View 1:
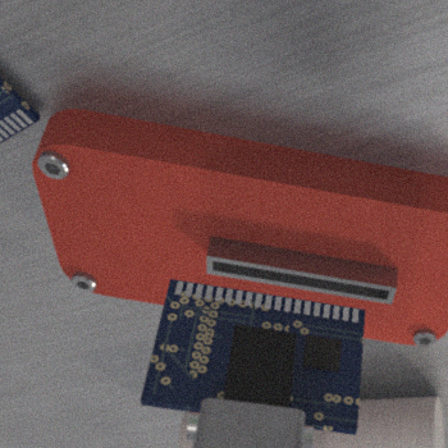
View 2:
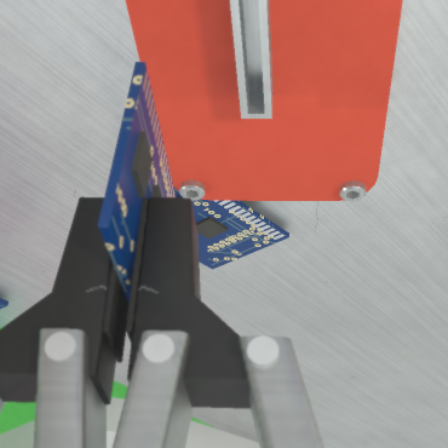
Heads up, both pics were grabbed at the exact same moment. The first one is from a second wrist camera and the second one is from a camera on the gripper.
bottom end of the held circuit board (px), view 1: (269,296)
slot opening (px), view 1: (301,280)
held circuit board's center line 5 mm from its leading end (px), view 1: (266,314)
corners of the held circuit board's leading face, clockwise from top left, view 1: (171,278), (364,308), (363,314), (171,283)
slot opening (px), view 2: (250,36)
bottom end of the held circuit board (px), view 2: (159,142)
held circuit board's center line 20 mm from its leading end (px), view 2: (139,239)
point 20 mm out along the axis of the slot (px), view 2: (245,128)
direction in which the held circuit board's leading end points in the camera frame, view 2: [0.13, -0.90, 0.40]
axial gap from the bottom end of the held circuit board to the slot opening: 18.3 mm
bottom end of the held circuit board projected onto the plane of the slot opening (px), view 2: (168,61)
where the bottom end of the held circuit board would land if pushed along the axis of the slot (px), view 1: (280,229)
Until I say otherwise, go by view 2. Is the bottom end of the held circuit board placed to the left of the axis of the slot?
yes
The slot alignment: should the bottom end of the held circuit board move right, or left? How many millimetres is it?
14.4 mm right
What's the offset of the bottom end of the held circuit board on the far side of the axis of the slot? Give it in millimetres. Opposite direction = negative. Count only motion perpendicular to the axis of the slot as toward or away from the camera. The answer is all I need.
8.5
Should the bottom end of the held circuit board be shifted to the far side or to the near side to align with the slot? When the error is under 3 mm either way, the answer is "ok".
near side
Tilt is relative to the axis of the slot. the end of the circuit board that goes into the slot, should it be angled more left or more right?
left
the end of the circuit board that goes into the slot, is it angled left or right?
right
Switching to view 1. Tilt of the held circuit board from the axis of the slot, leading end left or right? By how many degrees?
0.5° left
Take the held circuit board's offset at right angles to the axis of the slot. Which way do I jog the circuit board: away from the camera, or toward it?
away
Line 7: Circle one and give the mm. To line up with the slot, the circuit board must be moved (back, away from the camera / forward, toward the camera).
Back, away from the camera, 15.4 mm
